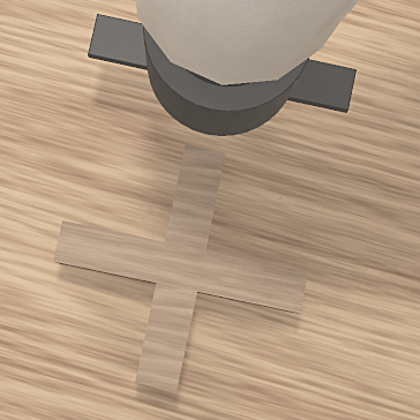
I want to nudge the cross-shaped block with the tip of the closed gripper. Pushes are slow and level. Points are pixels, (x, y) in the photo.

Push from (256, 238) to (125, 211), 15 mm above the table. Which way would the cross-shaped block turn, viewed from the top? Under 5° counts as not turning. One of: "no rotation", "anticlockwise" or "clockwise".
anticlockwise
